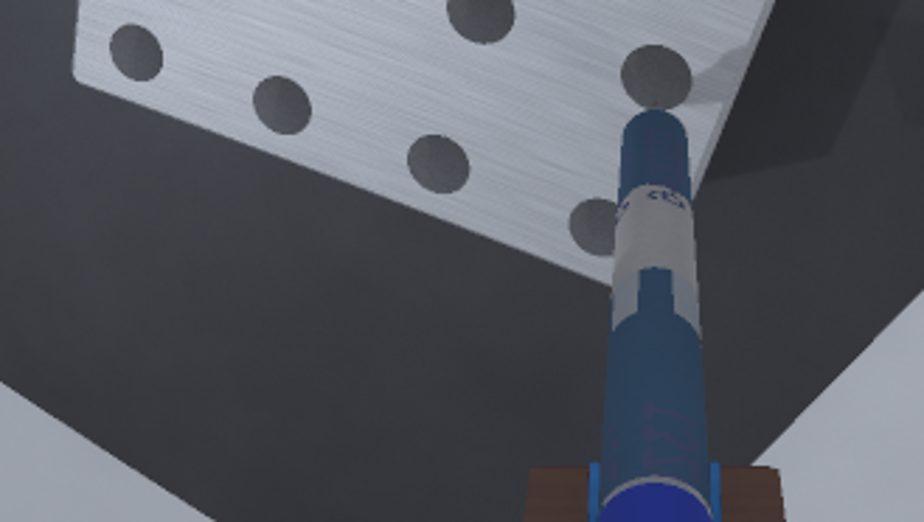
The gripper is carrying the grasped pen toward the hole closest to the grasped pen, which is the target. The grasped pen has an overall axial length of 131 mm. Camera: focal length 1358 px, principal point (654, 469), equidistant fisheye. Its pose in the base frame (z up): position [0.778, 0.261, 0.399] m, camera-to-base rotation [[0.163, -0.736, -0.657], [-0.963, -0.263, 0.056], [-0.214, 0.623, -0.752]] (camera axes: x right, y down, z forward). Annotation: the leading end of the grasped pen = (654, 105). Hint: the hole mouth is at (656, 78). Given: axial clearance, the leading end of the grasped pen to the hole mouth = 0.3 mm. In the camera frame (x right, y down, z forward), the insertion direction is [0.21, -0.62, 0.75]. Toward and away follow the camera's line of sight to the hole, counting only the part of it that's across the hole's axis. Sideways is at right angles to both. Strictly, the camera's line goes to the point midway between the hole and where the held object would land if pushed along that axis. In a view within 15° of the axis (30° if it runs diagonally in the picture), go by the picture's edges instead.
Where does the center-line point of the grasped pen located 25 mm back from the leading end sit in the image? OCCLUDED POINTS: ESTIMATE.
(654, 155)
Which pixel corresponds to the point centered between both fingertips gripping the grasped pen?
(654, 482)
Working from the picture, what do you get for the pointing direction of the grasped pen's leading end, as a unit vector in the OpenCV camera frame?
[0.00, -0.54, 0.84]
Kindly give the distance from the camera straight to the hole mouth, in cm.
22.2 cm
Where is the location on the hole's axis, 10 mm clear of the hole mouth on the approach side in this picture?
(642, 102)
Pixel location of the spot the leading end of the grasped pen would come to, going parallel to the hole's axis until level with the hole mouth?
(655, 104)
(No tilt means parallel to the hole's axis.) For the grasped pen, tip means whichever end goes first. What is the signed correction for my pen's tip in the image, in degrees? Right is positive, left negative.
8°
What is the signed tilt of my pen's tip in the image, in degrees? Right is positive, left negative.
-8°
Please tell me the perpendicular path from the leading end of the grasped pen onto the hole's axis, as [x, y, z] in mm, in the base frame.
[4.7, 0.6, 0.0]
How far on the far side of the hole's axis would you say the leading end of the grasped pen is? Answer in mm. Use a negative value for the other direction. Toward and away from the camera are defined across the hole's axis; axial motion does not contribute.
4
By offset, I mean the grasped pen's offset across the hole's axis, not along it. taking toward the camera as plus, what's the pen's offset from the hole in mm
-4 mm
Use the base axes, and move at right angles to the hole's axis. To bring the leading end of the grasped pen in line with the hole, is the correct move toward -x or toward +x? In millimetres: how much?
5 mm +x
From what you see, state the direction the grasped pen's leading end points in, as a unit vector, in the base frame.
[-0.15, 0.19, -0.97]
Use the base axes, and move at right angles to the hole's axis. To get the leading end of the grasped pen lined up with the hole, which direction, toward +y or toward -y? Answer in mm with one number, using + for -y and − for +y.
-1
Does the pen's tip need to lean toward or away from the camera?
It needs to lean toward the camera.
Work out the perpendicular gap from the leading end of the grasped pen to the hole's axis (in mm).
5
